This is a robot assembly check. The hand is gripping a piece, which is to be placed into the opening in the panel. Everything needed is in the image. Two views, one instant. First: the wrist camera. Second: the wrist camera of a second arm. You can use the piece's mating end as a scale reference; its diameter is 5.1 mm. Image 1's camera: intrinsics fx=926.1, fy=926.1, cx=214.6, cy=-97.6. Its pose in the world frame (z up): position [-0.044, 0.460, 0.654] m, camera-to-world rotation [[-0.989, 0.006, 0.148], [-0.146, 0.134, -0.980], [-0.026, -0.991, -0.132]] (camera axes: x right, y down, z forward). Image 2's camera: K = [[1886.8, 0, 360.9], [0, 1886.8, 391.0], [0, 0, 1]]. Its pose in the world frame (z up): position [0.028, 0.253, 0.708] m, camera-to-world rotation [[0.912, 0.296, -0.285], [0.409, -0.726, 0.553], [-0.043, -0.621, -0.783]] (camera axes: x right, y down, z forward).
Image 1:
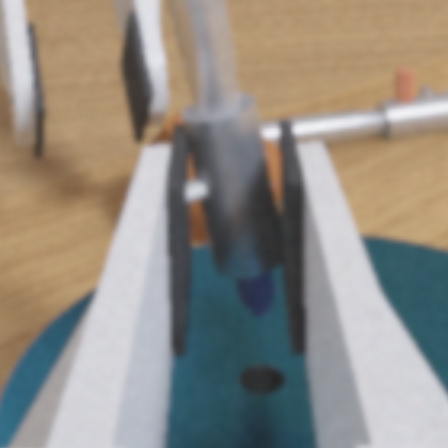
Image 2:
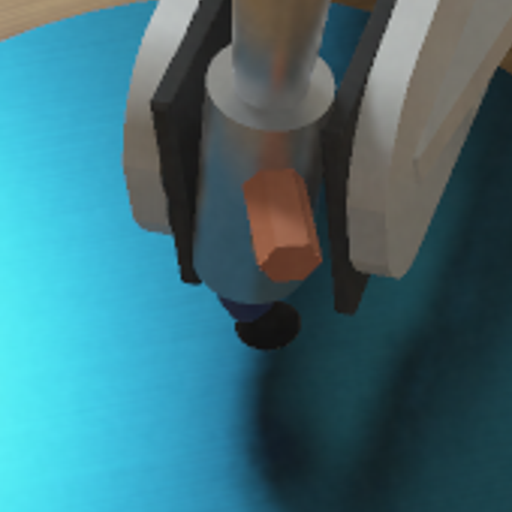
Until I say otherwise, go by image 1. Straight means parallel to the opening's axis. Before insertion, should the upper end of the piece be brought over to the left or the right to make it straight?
right

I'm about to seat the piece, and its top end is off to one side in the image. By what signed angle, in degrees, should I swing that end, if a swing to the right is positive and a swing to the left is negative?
10°

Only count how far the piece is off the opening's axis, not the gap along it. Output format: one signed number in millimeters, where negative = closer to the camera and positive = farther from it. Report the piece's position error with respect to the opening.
4.4

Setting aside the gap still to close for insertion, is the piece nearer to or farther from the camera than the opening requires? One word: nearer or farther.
farther

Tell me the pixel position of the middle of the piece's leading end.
(260, 310)

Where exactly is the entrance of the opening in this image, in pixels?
(262, 379)

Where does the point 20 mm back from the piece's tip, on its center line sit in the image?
(231, 169)

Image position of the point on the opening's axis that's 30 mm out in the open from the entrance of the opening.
(257, 157)

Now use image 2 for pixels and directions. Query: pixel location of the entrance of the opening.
(268, 324)

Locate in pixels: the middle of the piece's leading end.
(244, 310)

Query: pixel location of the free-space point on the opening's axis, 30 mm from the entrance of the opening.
(237, 80)

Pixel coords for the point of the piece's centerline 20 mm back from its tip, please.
(262, 158)

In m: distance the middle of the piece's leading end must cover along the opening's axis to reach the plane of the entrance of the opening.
0.0068 m

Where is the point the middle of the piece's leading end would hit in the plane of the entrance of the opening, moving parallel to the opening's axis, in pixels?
(251, 359)

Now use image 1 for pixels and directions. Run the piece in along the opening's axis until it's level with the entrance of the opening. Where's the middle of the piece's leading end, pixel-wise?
(261, 358)

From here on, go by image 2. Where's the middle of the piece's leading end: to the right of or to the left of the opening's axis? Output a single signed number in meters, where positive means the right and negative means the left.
-0.0019
